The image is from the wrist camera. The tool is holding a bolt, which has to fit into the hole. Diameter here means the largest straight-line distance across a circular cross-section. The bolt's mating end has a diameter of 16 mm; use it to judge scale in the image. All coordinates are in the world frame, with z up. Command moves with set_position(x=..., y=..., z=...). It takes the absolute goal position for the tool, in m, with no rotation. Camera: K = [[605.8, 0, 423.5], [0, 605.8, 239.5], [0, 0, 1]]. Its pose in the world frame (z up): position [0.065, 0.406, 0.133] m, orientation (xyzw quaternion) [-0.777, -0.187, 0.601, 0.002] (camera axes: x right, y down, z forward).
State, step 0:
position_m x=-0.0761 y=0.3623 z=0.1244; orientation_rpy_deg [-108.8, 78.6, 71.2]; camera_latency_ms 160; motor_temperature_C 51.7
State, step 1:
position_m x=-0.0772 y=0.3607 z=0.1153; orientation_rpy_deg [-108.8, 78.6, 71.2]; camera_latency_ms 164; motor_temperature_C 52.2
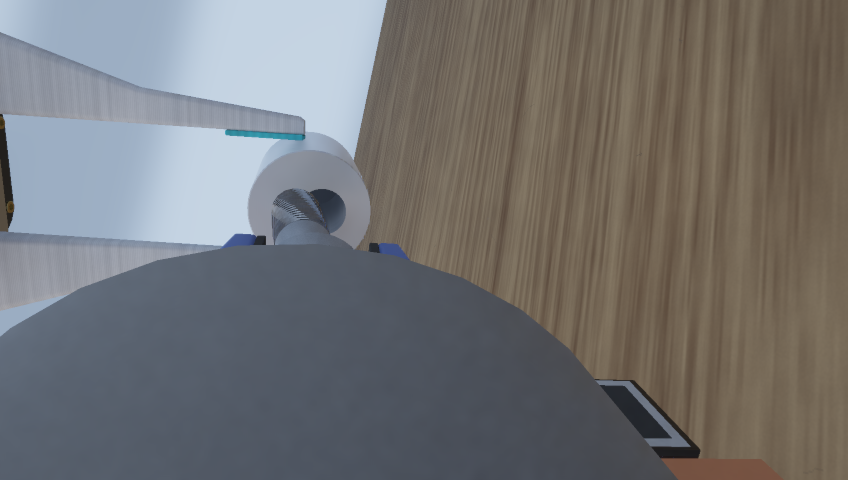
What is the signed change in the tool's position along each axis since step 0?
x=-0.0011 y=-0.0016 z=-0.0091

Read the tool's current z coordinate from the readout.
0.1153

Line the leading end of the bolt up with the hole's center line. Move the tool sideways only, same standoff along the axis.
set_position(x=-0.0770, y=0.3613, z=0.1062)
